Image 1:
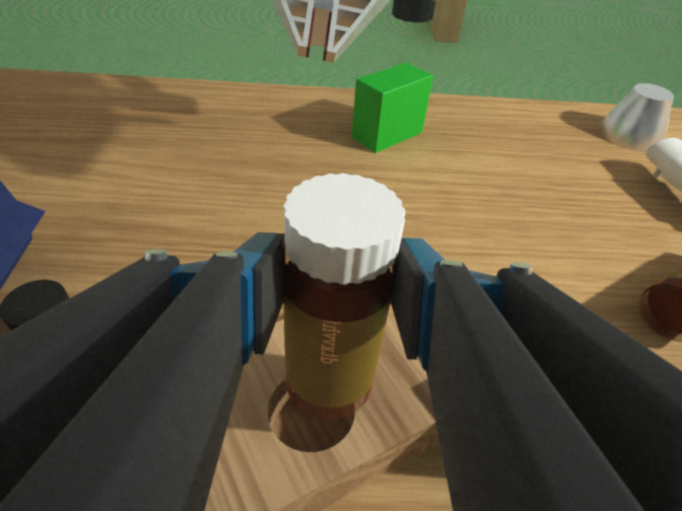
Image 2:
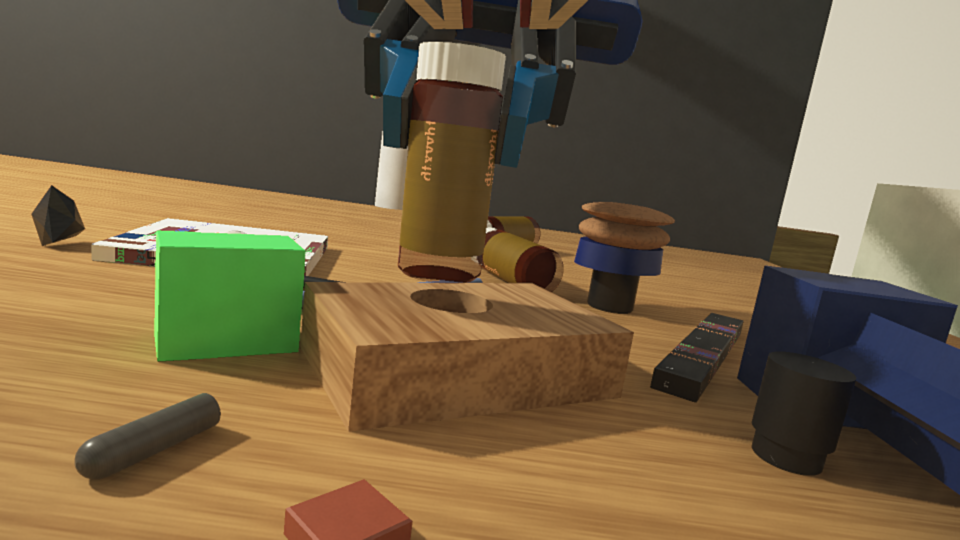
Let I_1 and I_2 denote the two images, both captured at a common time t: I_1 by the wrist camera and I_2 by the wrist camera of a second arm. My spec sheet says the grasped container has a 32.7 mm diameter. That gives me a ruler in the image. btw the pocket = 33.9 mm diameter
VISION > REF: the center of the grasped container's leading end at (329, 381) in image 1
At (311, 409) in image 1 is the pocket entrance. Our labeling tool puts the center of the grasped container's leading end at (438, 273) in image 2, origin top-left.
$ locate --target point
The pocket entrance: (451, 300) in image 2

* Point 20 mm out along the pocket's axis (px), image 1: (312, 382)
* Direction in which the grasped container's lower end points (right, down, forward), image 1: [-0.07, 0.71, 0.70]
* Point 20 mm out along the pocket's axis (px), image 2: (458, 252)
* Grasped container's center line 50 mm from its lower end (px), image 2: (452, 144)
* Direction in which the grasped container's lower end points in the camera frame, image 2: [-0.12, 0.97, 0.22]
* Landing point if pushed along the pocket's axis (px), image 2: (435, 301)
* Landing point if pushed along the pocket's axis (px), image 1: (328, 396)
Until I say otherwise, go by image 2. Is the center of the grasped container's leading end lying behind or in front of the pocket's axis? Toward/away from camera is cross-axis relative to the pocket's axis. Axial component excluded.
In front
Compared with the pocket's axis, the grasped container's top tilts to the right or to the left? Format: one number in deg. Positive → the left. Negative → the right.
1
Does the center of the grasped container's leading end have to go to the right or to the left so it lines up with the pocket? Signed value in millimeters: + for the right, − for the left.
6.5
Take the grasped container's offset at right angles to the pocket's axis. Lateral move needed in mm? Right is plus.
6.5 mm
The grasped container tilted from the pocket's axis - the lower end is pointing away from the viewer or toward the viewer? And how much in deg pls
Away, 1°
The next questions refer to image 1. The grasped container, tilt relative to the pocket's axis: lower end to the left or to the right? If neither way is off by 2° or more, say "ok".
ok
